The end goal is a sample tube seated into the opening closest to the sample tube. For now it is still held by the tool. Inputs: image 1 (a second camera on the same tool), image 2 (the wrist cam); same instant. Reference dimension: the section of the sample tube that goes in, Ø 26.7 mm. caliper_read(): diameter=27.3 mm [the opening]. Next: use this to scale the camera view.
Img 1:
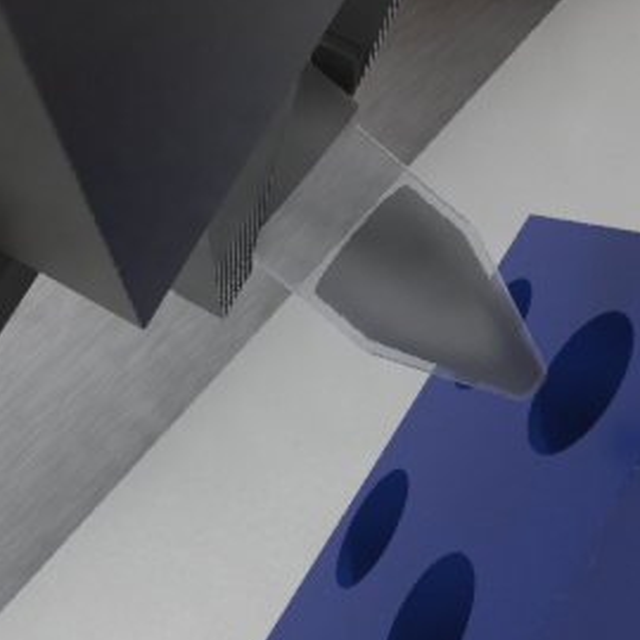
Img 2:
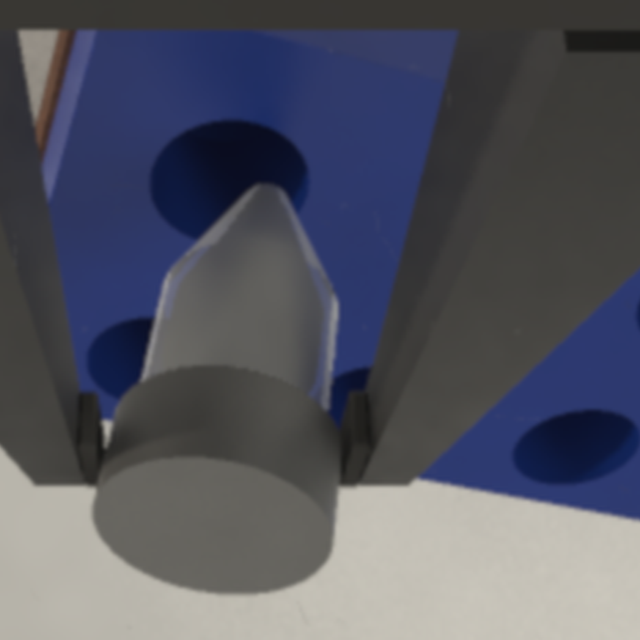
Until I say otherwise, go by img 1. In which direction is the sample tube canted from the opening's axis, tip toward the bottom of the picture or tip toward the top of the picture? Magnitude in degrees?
Down, 8°

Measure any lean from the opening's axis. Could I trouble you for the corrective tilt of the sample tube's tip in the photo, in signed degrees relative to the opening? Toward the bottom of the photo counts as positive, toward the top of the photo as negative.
-8°

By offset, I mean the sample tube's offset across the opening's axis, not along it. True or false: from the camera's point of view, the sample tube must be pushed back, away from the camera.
True

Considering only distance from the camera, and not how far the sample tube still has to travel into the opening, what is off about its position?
It is too close to the camera

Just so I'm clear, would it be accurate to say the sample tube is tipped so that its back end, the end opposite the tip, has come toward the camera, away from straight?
No
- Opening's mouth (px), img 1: (578, 381)
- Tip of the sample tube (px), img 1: (532, 384)
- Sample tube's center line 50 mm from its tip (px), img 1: (294, 182)
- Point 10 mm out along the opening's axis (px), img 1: (528, 350)
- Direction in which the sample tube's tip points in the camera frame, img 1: [0.76, 0.65, 0.03]
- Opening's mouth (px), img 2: (229, 185)
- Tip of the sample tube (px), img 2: (267, 200)
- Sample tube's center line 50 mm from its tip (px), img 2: (226, 441)
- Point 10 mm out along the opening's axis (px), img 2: (230, 226)
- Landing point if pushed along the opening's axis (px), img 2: (265, 165)
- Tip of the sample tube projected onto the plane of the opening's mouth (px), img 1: (577, 412)
